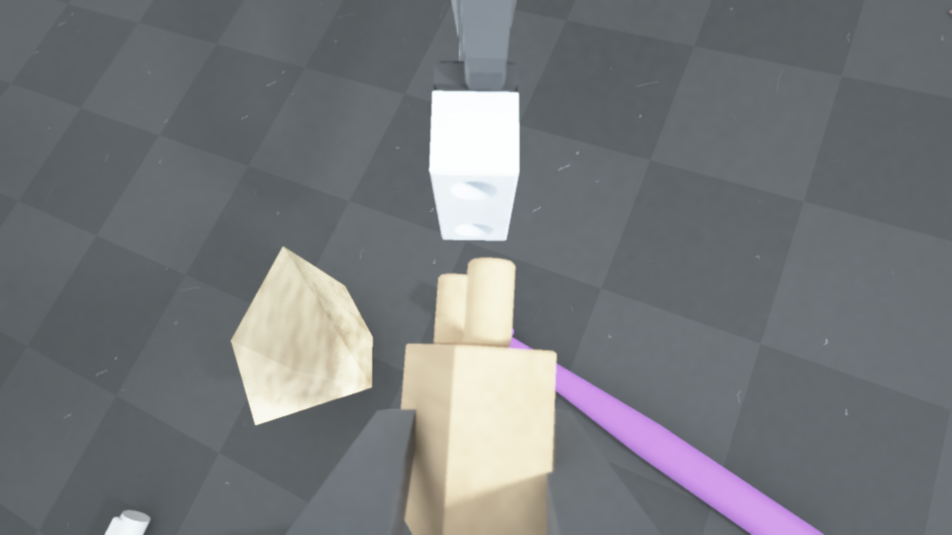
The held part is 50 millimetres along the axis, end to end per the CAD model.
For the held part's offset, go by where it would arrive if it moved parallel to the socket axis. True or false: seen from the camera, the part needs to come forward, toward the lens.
False

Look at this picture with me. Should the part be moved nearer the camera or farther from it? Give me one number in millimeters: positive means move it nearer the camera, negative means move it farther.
-3.6 mm

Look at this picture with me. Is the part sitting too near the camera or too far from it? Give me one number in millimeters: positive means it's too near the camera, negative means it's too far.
+3.6 mm

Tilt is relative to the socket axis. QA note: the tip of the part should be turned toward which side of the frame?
Left

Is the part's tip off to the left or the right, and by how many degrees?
The right, 3°

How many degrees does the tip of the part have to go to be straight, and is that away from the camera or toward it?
6°, away from the camera

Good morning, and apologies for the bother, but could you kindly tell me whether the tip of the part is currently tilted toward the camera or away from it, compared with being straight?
Toward
